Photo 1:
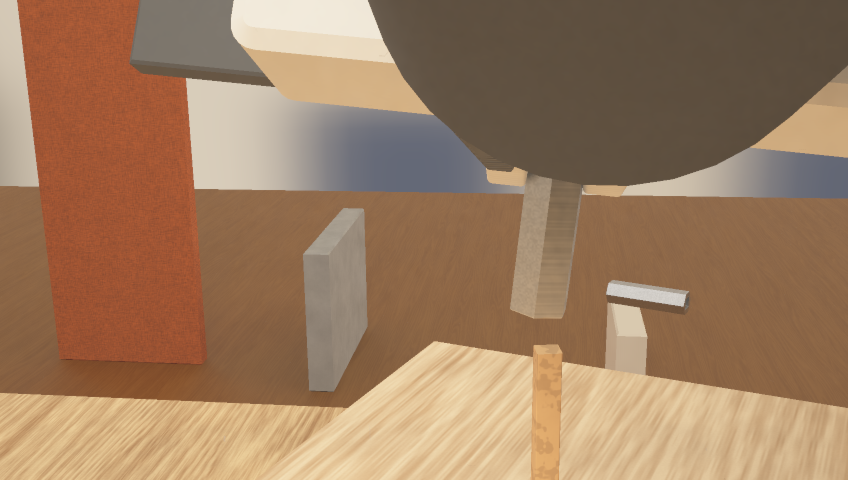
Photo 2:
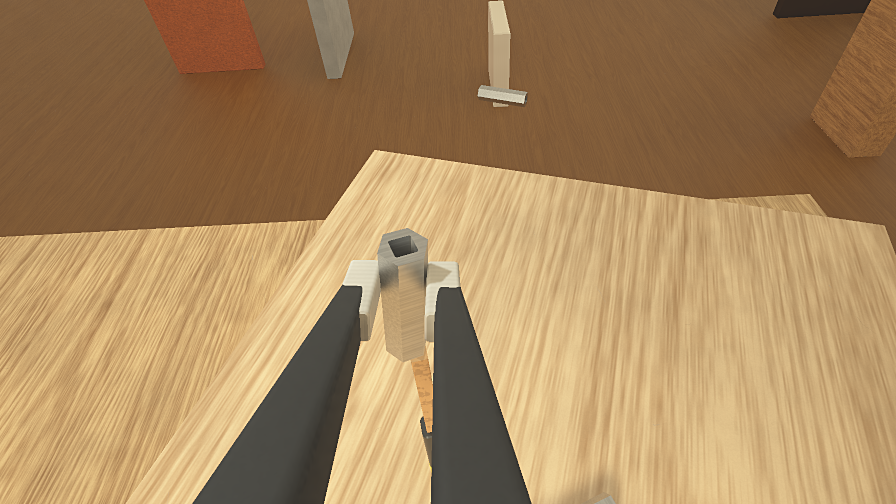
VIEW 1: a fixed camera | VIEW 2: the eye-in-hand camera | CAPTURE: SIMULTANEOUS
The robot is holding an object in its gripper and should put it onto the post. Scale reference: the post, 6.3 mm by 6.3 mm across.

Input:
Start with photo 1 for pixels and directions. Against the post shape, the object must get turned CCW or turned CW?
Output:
CW

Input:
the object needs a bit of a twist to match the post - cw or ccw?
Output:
cw

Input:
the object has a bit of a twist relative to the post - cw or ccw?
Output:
ccw

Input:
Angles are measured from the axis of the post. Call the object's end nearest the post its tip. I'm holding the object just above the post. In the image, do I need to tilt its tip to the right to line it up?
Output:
Yes

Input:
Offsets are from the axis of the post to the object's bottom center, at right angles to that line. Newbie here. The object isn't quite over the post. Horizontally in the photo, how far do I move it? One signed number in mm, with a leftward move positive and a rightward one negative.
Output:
-3 mm

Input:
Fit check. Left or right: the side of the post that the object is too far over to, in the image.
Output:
Left

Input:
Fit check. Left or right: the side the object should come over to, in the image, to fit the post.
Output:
Right

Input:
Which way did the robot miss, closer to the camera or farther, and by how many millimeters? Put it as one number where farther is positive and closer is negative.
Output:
-3 mm
